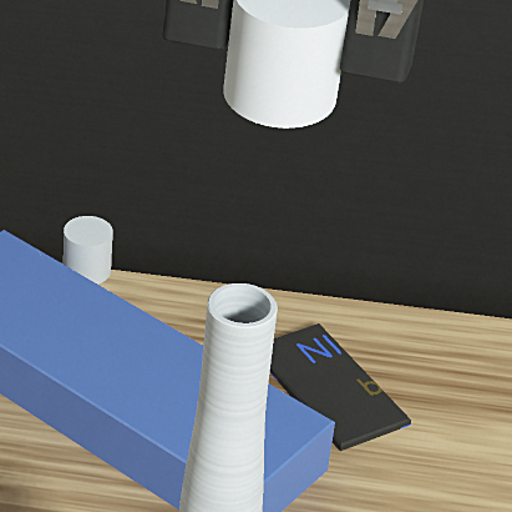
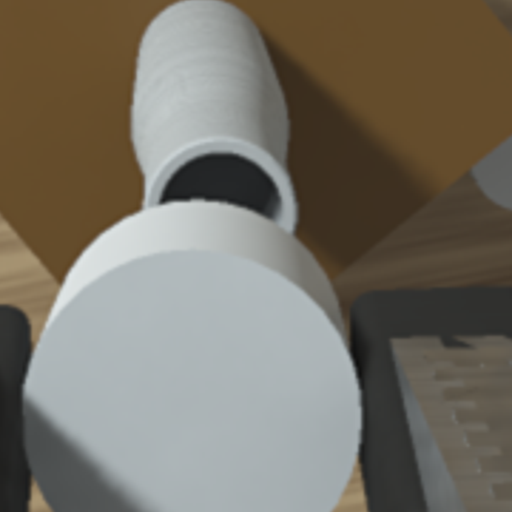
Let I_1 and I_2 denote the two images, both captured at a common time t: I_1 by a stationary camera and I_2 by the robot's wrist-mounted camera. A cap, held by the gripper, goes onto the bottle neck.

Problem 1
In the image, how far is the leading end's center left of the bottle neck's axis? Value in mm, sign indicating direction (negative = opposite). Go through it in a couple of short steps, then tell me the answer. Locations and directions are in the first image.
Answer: Leading end at (279, 95), bottle neck at (242, 304)
Gap along the axis ≈ 40.7 mm
Pushed straight on, it lands at (255, 306)
Its miss has a component of 13.6 px right
Scale that way ≈ 6.28 px/mm
Offset = 13.6 / 6.28 = 2.2 mm
=> -2.2
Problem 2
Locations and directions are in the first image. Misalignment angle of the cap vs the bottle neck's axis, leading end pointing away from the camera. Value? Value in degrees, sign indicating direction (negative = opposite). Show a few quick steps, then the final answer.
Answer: Leading end at (279, 95)
10 mm back along its center line: (287, 38)
If it were straight, that would be at (285, 37)
The difference has a component of 1.4 px closer to the camera
At about 3.68 px/mm, that's 1.4 / 3.68 = 0.4 mm
Its rear end leans asin(0.4 / 10) = 2° that way, so its leading end points farther from the camera
=> 2
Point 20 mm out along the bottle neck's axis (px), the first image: (252, 205)
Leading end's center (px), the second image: (197, 346)
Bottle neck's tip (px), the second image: (220, 214)
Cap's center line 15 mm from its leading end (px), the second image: (192, 406)
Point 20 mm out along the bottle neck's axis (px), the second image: (227, 268)
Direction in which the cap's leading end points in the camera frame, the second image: [0.02, -0.08, 1.00]
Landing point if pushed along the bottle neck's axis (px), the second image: (190, 217)
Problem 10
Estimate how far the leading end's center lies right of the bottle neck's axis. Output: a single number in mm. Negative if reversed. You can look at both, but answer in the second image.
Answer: -2.2
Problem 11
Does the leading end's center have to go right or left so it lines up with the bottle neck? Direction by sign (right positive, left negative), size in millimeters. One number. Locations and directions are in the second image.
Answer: 2.2
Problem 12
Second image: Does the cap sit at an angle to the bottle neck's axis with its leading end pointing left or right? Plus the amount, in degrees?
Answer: Right, 2°
